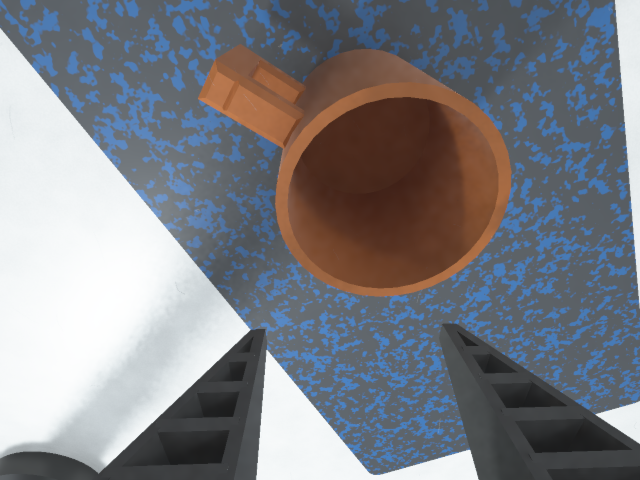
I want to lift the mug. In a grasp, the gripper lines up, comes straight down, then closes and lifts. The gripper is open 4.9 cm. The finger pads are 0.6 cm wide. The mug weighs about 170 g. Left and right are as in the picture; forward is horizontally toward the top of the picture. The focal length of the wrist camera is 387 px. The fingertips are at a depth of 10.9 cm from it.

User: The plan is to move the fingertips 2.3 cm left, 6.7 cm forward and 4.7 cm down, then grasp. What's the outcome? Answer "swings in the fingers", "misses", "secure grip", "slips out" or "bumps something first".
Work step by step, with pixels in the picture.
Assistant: Open fingertips: [187, 54] and [354, 51]
Their height above the table: 5.4 cm
Way in: a finger hits the mug at [393, 85].
Answer: bumps something first

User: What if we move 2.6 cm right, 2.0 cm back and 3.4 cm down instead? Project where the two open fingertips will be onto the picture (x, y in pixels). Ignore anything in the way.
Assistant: [345, 309] and [472, 305]

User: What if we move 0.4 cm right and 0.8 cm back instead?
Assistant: [281, 354] and [449, 349]
